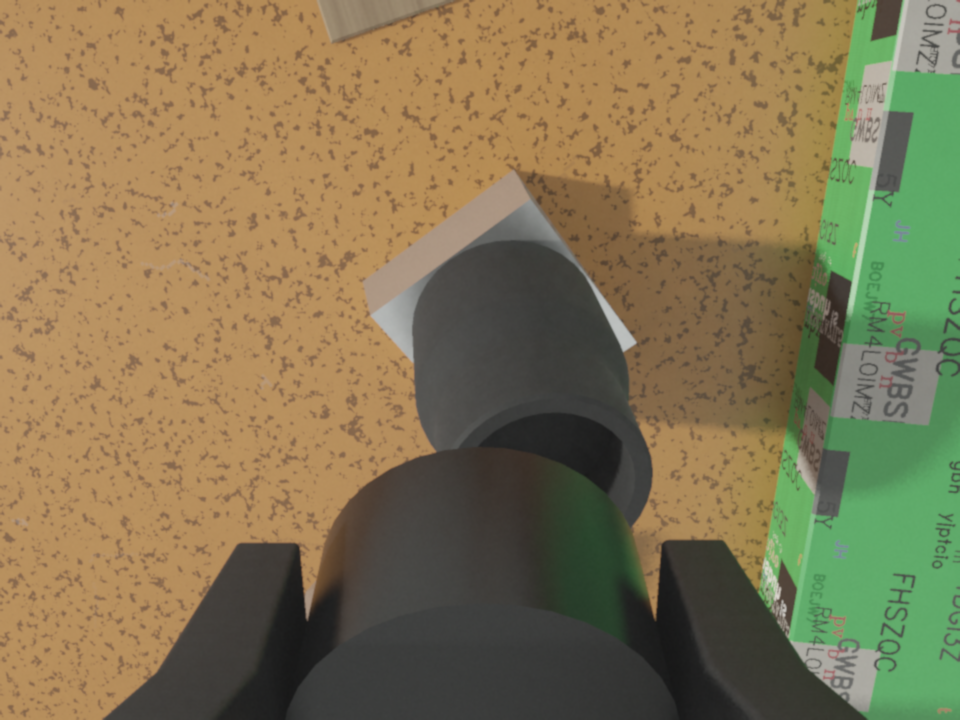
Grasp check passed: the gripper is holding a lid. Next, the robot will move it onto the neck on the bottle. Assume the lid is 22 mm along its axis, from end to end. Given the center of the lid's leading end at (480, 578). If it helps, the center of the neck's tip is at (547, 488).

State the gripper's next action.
Tilt the lid's back end 4.4 degrees to the right, pivoting on its leading end. Move the lid 10 mm to the right and 7 mm away from the viewer. Then guide it straight on.
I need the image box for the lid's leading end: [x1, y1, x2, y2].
[321, 446, 638, 690]
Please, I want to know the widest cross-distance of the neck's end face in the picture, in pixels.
207
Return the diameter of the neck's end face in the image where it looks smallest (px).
168
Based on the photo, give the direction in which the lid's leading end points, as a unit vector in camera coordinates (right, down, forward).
[0.00, -0.47, 0.88]
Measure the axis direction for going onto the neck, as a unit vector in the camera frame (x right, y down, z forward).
[-0.08, -0.46, 0.88]
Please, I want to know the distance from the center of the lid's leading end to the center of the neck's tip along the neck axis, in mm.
23
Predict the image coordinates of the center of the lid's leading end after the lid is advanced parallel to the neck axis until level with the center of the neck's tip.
(465, 461)
